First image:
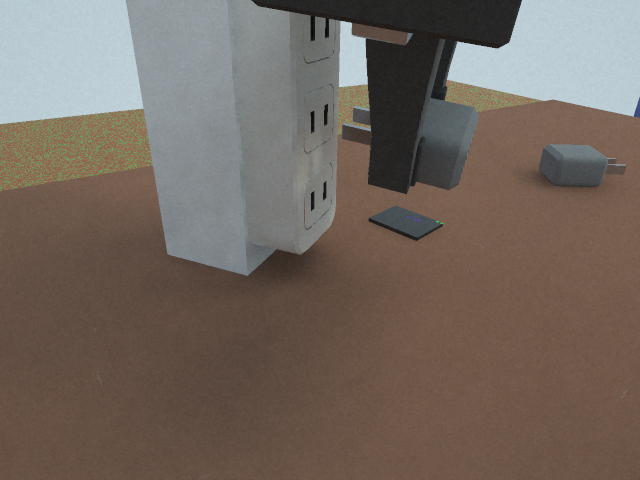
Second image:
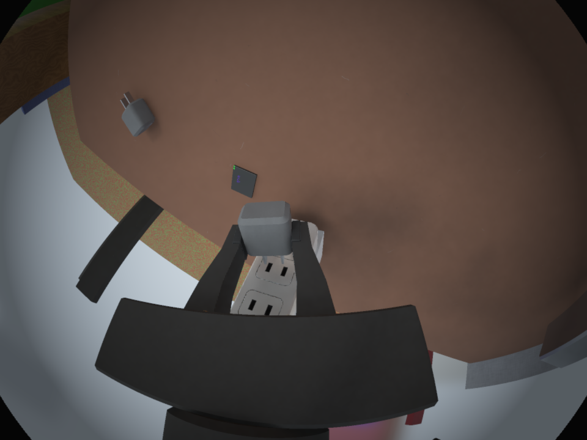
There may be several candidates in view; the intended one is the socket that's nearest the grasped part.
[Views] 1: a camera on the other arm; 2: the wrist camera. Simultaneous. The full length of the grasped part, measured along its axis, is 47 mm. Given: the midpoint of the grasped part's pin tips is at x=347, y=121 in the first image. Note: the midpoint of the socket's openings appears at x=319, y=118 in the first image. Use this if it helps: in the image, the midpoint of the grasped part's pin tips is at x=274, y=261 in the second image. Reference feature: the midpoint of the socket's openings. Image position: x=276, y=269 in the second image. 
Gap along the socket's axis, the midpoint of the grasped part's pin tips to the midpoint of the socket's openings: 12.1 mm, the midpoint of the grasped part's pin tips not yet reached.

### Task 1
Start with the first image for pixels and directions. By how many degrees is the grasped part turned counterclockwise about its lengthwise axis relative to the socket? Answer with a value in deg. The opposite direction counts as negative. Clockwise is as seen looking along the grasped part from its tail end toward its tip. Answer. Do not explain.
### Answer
17

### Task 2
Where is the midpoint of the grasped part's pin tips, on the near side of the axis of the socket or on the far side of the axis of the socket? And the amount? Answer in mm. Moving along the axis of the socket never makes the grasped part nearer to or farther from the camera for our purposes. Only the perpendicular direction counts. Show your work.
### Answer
The first image: tip at x=347, y=121, socket at x=319, y=118
The second image: tip at x=274, y=261, socket at x=276, y=269
Let g be the gap along the axis, d the offset away from the first image's camera, and s the offset downward in the first image
s ≈ 0.0 mm
In the first image it looks 11.1 mm out along the axis: 0.92 g + 0.4 d = 11.1
In the second image it looks 0.0 mm across the axis (right is positive): -0.67 d + 0.74 s = 0.0
Solving: g = 12.1 mm, d = 0.0 mm
So: 0.0 mm

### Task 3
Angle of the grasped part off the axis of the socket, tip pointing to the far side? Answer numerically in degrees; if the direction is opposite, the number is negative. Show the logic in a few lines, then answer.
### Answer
Tip at x=347, y=121
30 mm back along its center line: x=423, y=139
If it were straight, that would be at x=423, y=131
The difference has a component of 1.5 px to the far side
At about 0.54 px/mm, that's 1.5 / 0.54 = 2.8 mm
Its tail end leans asin(2.8 / 30) = 5° that way, so its tip points to the near side
So: -5
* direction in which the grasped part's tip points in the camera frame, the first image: [-0.93, -0.28, 0.24]
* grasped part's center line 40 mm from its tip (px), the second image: x=265, y=218
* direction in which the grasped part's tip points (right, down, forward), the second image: [0.08, 0.77, 0.63]
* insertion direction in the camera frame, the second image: [0.06, 0.68, 0.73]
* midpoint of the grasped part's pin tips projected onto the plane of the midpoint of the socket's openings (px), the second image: x=276, y=269
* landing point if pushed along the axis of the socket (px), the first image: x=319, y=118
